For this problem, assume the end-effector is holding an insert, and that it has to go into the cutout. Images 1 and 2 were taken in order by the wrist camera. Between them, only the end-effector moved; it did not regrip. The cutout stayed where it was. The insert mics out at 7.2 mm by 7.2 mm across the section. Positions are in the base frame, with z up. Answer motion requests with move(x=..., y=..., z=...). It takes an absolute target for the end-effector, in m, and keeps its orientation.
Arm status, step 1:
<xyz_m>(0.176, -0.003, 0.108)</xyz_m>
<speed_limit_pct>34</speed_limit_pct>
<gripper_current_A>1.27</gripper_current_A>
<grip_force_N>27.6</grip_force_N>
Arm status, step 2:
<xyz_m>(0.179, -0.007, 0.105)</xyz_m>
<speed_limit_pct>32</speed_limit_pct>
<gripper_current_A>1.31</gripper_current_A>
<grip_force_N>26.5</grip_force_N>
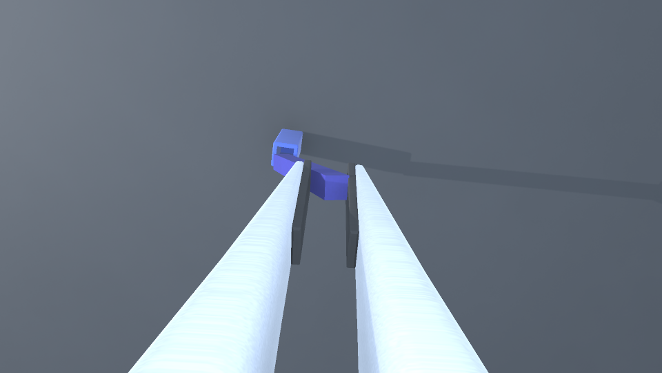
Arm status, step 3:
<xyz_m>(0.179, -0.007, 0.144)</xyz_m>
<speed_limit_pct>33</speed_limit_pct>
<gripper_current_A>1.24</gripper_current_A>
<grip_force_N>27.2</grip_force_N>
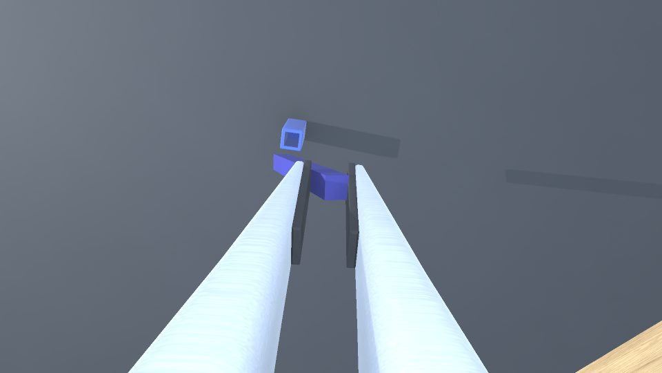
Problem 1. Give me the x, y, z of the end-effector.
(0.179, -0.007, 0.144)
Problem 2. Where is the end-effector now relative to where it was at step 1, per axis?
(0.003, -0.004, 0.036)
